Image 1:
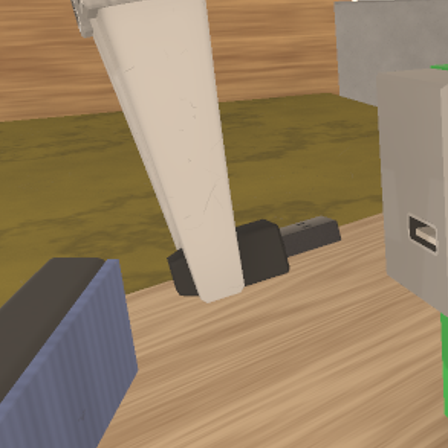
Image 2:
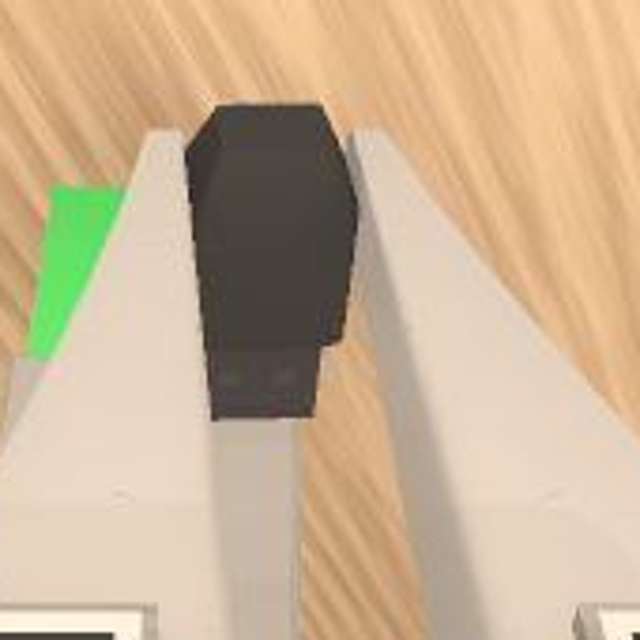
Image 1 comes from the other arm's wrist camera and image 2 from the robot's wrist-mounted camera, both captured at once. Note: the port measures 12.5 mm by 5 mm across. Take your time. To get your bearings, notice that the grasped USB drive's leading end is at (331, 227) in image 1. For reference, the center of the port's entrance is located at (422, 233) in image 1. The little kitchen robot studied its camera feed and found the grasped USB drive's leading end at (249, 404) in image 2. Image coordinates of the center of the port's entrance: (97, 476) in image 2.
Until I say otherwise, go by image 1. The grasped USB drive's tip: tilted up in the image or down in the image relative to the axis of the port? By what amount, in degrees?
7.3° up

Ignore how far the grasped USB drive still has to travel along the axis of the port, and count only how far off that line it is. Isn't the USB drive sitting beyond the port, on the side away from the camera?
Yes

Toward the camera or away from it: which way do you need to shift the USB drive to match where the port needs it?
Toward

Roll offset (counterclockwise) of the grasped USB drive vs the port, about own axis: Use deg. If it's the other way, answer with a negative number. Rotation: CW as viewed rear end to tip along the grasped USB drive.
9.0

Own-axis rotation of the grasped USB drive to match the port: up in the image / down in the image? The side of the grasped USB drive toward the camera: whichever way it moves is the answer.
Down

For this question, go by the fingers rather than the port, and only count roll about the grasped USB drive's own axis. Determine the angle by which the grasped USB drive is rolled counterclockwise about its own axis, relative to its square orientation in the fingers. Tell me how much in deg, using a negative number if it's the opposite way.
2.4

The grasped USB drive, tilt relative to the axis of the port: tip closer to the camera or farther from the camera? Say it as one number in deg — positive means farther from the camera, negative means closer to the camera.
-4.5

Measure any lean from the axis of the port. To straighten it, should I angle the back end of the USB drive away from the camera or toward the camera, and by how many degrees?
Toward the camera, 4.5 degrees
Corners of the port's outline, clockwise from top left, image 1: (408, 215), (435, 228), (436, 253), (409, 237)
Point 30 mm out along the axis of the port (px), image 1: (279, 259)
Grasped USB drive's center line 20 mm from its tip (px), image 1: (239, 255)
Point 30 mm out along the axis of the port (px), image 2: (83, 290)
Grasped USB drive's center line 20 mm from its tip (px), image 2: (262, 246)
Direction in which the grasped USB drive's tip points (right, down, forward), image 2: [0.00, 0.83, 0.56]
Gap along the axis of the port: 14 mm
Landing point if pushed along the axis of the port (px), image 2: (246, 485)
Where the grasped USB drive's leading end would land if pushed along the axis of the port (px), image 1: (391, 217)
